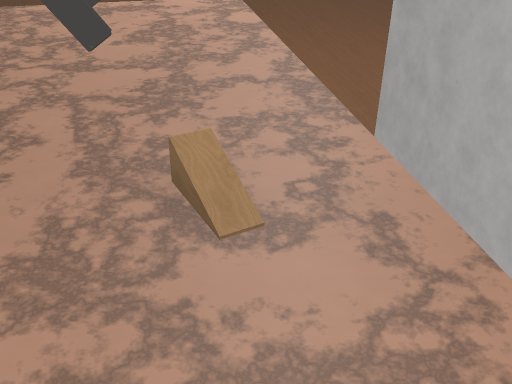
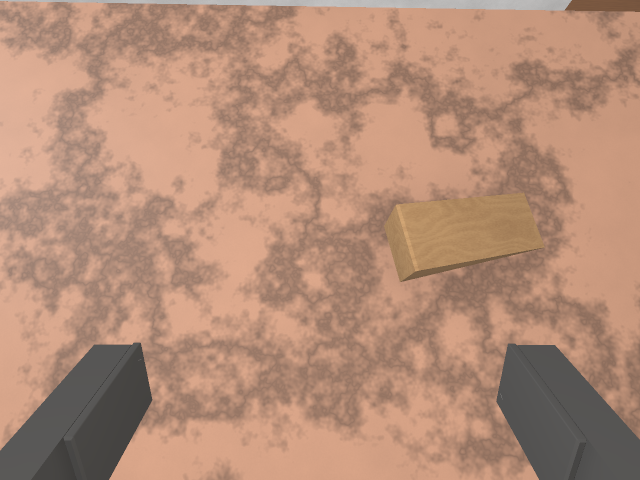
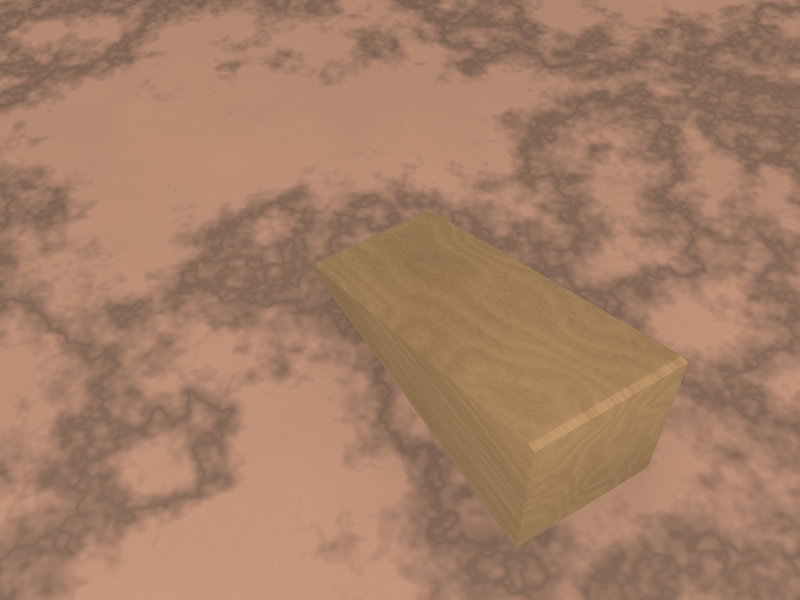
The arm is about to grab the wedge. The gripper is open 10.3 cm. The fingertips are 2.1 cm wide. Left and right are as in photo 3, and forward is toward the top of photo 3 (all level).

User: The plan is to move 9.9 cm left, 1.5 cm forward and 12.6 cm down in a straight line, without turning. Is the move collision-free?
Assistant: No
